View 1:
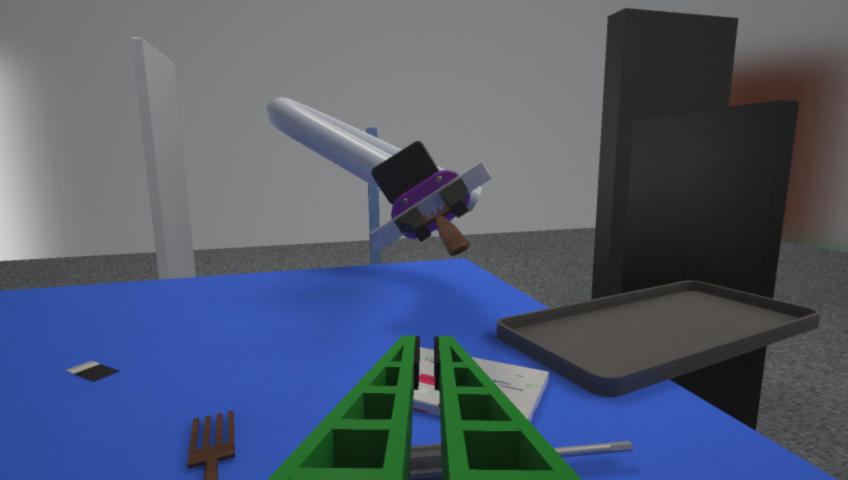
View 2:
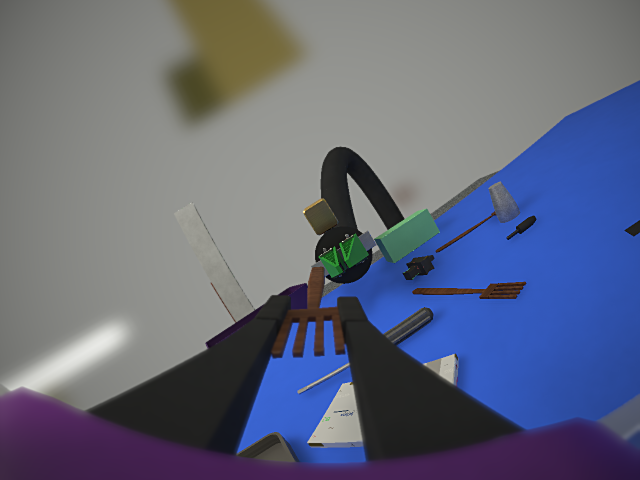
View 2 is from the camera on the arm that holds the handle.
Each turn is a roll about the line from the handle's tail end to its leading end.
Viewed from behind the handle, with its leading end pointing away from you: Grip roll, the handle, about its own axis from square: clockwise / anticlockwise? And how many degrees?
5.3° anticlockwise
